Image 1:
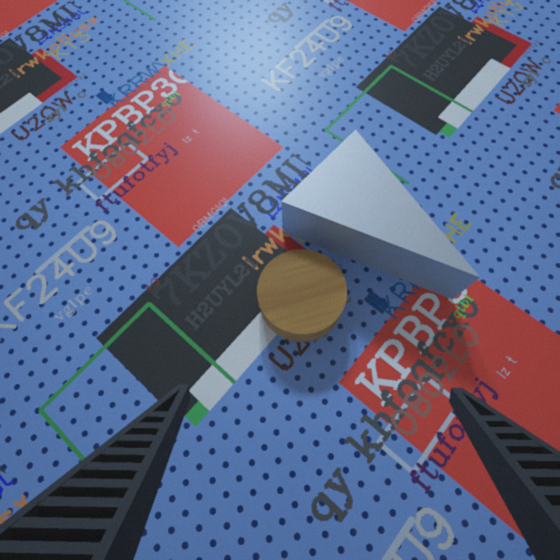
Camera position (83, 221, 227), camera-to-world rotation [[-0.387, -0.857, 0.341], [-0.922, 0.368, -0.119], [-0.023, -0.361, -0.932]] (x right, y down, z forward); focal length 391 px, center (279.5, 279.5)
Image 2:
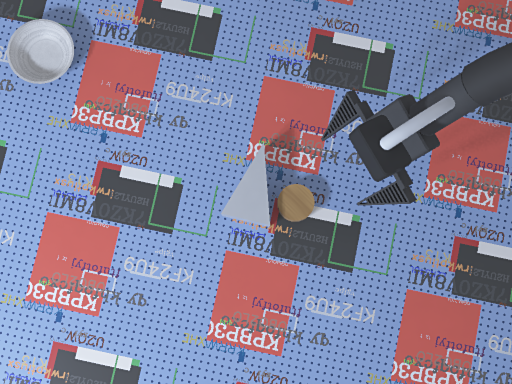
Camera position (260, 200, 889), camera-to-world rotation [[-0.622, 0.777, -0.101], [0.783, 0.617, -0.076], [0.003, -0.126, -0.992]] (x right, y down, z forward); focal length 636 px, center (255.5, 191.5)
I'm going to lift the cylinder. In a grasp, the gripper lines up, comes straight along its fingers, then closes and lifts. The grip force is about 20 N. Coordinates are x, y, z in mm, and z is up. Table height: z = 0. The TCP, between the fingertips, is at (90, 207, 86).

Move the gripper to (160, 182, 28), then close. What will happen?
The fingers miss it, and close on air.

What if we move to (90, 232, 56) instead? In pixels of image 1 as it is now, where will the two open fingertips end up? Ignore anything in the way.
(150, 422) and (368, 425)
